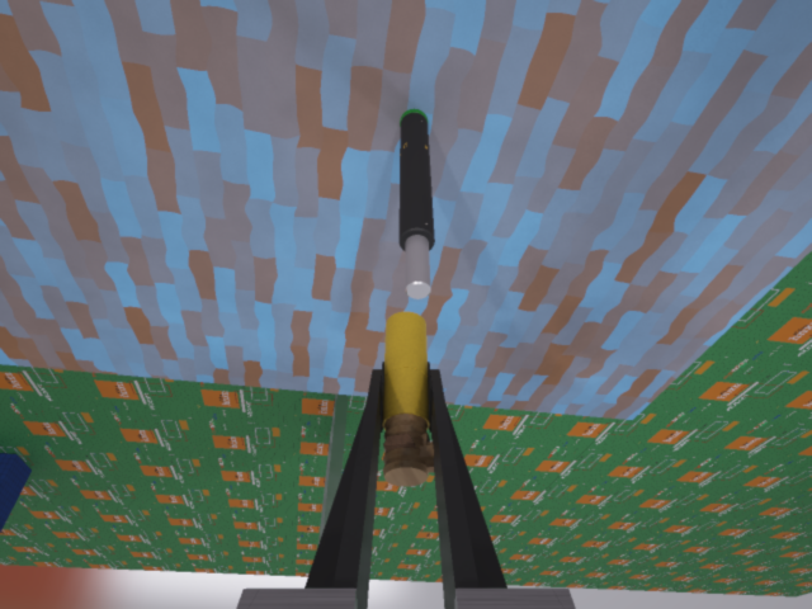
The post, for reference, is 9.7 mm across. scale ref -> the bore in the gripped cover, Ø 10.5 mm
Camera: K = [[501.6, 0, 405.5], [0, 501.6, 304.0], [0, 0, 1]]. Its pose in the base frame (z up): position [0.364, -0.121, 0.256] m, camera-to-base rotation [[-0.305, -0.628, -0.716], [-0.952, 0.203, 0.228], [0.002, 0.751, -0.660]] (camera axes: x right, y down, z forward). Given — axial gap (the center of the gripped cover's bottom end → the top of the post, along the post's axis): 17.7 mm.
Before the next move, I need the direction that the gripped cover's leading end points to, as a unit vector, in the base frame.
[-0.05, 0.01, -1.00]
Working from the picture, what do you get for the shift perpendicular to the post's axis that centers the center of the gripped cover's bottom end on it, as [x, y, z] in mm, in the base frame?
[-3.3, -3.8, 0.0]
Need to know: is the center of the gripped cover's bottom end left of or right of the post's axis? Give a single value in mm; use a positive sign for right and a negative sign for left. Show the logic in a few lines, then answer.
Leading end at [406, 324], post at [418, 291]
Gap along the axis ≈ 17.7 mm
Pushed straight on, it lands at [405, 288]
Its miss has a component of 12.3 px left
Scale that way ≈ 2.65 px/mm
Offset = 12.3 / 2.65 = 4.6 mm
So: -4.6
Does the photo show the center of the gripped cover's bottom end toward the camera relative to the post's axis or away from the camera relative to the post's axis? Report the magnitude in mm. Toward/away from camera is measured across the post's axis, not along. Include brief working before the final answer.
Leading end at [406, 324], post at [418, 291]
Gap along the axis ≈ 17.7 mm
Pushed straight on, it lands at [405, 288]
Its miss has a component of 3.8 px toward the camera
Scale that way ≈ 1.8 px/mm
Offset = 3.8 / 1.8 = 2.1 mm
So: toward, 2.1 mm
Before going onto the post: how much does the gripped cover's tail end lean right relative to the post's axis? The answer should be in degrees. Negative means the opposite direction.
0
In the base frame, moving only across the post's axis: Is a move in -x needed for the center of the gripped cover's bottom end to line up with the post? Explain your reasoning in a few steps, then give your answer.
Move right ≈ 4.6 mm, along [-0.29, -0.96, 0.00]
Move away from the camera ≈ 2.1 mm, along [-0.96, 0.29, 0.00]
x: 4.6 × -0.29 + 2.1 × -0.96 = -3.4 mm
So: yes
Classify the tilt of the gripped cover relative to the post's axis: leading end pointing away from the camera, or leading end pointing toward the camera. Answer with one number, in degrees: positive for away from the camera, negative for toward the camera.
3
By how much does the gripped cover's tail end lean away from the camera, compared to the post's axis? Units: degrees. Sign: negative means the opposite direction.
-3
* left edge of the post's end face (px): [407, 291]
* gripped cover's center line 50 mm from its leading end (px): [406, 456]
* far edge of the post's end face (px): [418, 299]
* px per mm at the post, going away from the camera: 1.8
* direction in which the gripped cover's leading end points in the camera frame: [0.00, -0.72, 0.70]
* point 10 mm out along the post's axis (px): [418, 311]
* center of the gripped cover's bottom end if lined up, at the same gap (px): [419, 328]
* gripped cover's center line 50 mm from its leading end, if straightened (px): [406, 459]
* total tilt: 3 degrees
